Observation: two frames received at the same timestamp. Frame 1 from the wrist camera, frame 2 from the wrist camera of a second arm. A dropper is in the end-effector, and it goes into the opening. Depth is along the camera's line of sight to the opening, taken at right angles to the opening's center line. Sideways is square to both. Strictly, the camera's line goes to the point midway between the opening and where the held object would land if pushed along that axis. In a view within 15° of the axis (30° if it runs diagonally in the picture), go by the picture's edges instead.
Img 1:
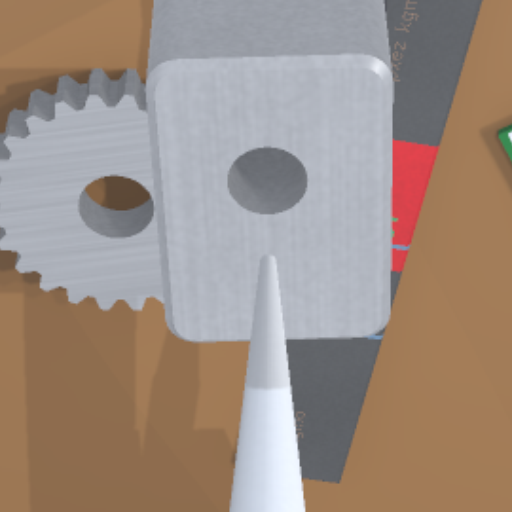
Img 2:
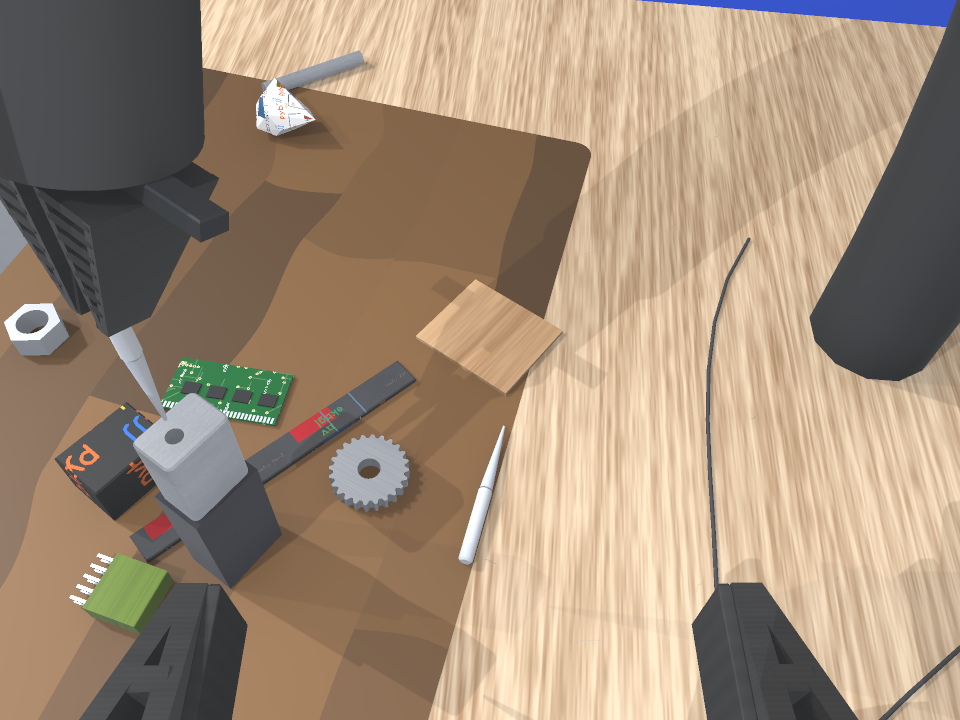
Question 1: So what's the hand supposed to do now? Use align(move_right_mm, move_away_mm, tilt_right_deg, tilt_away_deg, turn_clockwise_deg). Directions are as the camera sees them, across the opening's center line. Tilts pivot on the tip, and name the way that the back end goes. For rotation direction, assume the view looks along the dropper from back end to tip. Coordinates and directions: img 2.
align(0.0, 0.0, 0, 0, 0)
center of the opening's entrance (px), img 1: (267, 181)
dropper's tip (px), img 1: (268, 261)
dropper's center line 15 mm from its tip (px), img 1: (267, 381)
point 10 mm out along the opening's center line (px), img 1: (267, 250)
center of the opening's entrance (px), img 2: (174, 436)
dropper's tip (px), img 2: (165, 419)
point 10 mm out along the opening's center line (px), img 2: (166, 421)
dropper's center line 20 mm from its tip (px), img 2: (148, 387)
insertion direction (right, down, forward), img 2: [-0.04, 0.60, 0.80]
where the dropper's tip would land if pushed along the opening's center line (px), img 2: (174, 436)
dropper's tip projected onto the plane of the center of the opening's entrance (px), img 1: (267, 181)
